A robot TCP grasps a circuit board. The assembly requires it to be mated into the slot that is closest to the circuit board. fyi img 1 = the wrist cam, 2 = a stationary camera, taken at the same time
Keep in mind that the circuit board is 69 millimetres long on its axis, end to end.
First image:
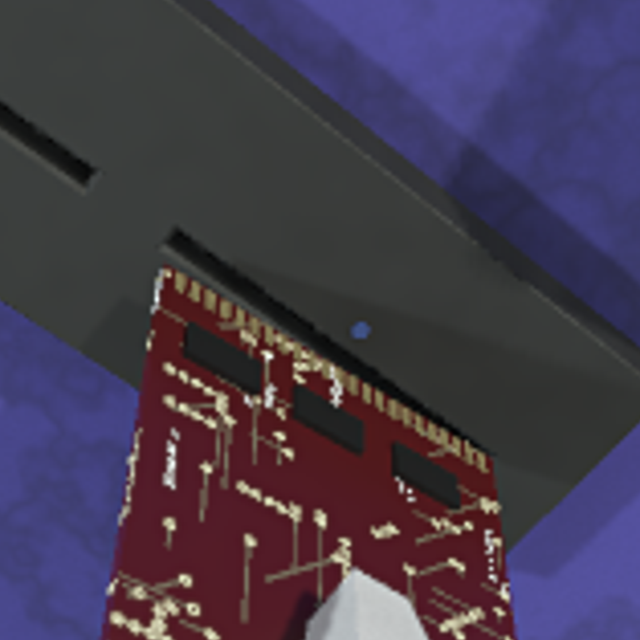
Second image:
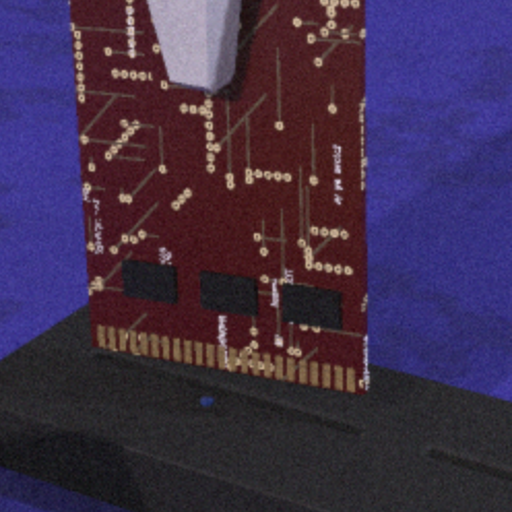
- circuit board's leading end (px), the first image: (335, 371)
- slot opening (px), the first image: (337, 357)
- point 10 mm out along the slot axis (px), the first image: (337, 396)
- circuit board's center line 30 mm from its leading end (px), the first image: (336, 533)
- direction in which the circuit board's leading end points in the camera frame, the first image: [-0.02, -0.71, 0.70]
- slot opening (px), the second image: (223, 389)
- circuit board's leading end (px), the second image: (224, 369)
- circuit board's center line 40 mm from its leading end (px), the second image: (215, 111)
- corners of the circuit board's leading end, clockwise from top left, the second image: (94, 347), (100, 344), (365, 392), (360, 395)
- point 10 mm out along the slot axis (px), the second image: (222, 331)
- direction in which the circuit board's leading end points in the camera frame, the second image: [0.03, 0.93, 0.36]
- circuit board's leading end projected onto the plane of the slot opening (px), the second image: (225, 389)
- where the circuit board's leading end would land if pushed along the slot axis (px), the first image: (335, 357)

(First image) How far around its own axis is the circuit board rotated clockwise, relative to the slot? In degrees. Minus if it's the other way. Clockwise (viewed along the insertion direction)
-3

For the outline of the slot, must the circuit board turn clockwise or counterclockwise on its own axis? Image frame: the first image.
clockwise

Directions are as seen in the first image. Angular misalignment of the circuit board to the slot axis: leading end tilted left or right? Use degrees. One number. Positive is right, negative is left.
0

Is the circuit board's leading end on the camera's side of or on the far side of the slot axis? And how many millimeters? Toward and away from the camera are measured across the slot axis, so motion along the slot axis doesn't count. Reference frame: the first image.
0 mm

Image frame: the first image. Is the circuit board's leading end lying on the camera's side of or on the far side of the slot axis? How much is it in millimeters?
0 mm

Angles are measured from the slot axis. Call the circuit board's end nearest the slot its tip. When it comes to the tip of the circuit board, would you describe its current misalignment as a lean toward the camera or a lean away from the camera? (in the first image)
Toward

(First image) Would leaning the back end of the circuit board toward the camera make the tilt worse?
No

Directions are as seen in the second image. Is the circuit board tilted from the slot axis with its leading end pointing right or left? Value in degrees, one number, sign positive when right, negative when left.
0
